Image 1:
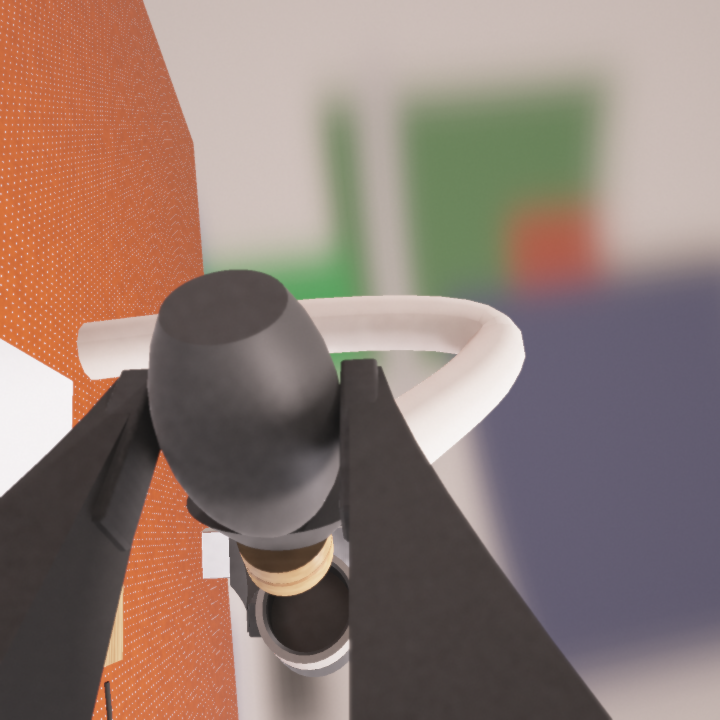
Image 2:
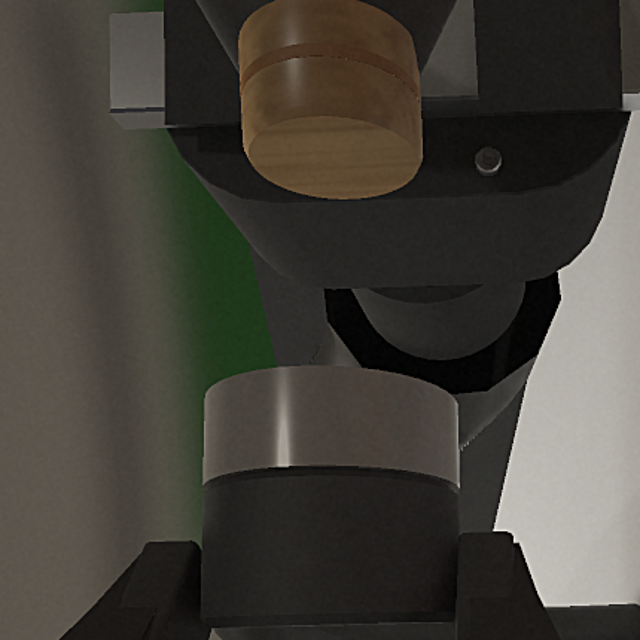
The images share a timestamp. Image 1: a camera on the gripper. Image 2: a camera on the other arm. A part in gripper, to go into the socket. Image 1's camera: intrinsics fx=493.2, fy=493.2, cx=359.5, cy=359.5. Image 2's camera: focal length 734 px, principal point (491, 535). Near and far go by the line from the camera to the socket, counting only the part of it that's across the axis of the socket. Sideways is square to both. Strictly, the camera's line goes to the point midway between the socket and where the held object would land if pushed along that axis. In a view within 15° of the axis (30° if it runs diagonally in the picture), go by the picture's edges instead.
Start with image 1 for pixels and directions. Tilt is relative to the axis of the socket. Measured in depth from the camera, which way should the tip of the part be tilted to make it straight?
Away from the camera
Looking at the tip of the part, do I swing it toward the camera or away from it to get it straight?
Away
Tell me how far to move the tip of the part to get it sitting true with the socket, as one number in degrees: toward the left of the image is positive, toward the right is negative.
-4°
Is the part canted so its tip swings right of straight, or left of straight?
Left
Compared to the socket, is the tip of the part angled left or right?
Left.
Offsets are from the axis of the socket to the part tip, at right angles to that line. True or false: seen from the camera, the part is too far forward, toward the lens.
False
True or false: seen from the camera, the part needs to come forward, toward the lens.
True
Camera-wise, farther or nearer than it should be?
Farther
